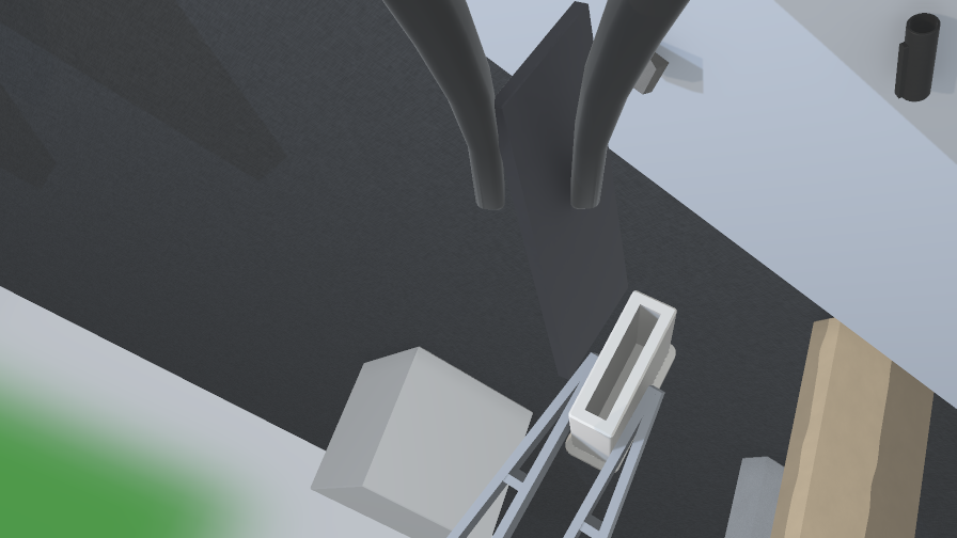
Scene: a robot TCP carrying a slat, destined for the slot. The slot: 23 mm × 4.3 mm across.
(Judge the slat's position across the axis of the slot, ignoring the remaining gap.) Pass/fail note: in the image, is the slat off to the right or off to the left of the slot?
Off to the left
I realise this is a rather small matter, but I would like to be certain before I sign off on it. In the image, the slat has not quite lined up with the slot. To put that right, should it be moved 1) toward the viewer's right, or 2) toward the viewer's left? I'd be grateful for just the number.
1
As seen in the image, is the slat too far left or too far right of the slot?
Too far left
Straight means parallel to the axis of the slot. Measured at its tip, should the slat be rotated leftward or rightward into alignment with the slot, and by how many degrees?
Leftward, 6°
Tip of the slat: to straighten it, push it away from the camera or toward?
Away
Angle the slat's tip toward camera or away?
away
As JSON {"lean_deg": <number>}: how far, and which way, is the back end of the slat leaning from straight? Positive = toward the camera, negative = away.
{"lean_deg": -16}
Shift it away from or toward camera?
Away
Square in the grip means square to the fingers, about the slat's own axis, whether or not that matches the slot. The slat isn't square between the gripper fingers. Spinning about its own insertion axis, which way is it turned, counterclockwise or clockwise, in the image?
clockwise
